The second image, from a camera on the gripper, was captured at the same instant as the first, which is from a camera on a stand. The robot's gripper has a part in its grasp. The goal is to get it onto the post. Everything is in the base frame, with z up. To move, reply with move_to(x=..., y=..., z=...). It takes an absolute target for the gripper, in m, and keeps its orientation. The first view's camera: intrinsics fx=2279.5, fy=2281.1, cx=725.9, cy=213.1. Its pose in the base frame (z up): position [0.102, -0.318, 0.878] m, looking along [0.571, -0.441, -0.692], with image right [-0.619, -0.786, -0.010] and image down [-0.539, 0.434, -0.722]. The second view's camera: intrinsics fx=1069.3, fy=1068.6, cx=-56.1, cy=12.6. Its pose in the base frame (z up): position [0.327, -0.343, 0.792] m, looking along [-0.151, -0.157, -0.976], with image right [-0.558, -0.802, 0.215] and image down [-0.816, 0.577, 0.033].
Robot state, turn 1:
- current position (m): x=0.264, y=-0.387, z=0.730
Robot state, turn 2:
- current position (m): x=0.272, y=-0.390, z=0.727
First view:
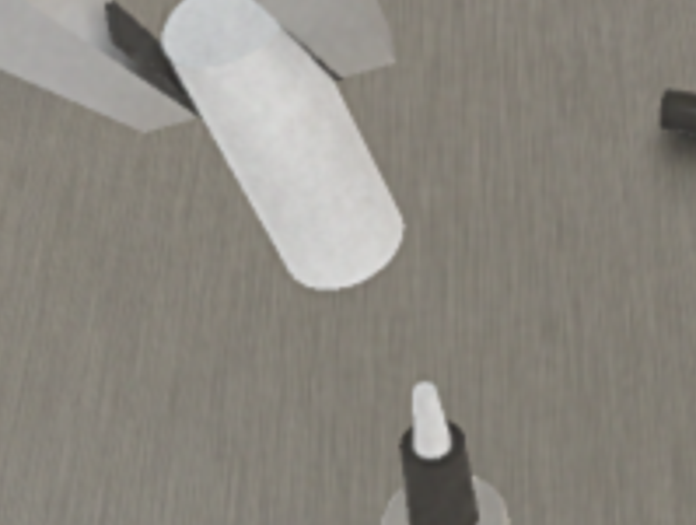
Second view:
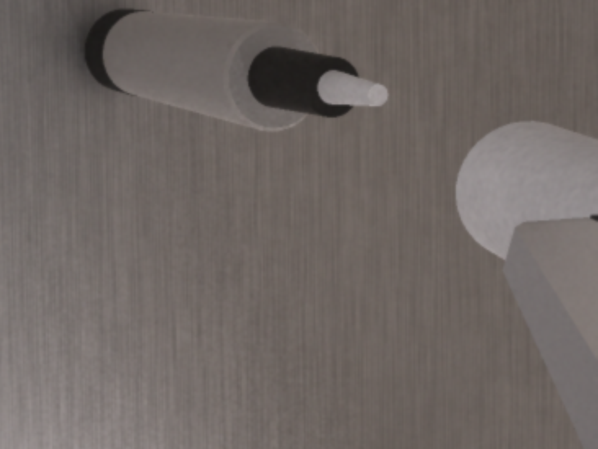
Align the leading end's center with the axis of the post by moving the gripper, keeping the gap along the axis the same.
move_to(x=0.274, y=-0.397, z=0.727)
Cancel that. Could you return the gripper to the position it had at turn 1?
move_to(x=0.264, y=-0.387, z=0.730)
